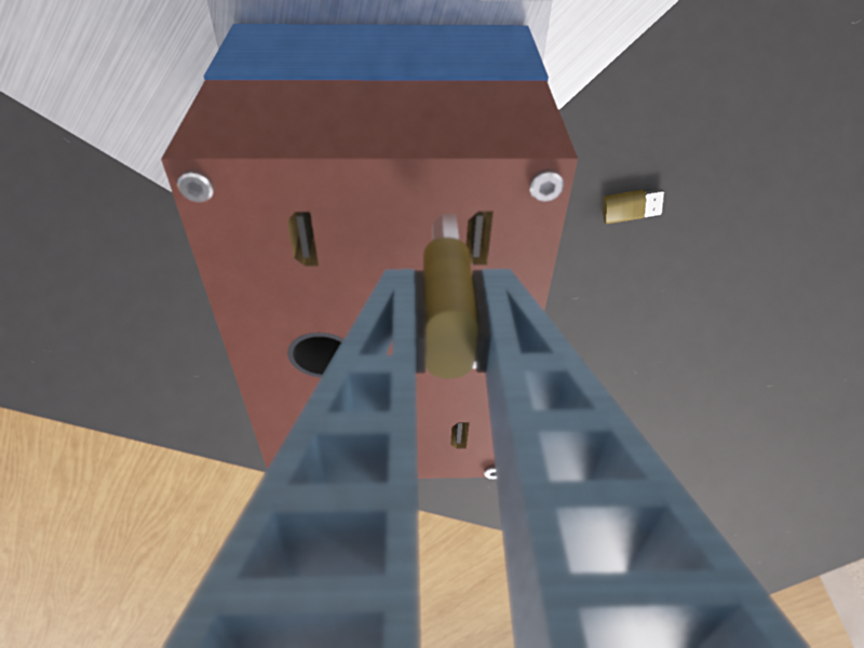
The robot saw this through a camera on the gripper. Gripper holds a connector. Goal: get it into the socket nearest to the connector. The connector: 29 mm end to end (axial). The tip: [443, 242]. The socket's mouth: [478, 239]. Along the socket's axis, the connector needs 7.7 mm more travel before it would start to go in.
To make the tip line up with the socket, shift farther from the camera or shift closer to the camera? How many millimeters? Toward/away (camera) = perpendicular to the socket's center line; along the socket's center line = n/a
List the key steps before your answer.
Tip at [443, 242], socket at [478, 239]
Gap along the axis ≈ 7.7 mm
Pushed straight in, it lands at [441, 220]
Its miss has a component of 23.2 px closer to the camera
Scale that way ≈ 3.75 px/mm
Offset = 23.2 / 3.75 = 6.2 mm
So: Farther, 6.2 mm
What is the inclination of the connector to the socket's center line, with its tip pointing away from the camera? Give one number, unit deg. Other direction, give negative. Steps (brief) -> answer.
If it were straight, the connector would be seen about 38° from end-on
It's seen about 36° from end-on
Its back end leans 38 - 36 = 2° closer to the camera, so its tip points farther from the camera
So: 2
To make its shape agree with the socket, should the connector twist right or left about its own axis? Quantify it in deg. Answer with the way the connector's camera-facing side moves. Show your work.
Across its tip, its midline runs from [432, 242] to [454, 242]
Matched to the socket, that would run from [432, 242] to [454, 242]
So it's rolled about 0°
So: 0°
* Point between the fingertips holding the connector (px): [447, 288]
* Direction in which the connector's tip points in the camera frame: [-0.02, -0.69, 0.73]
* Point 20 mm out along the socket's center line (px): [487, 302]
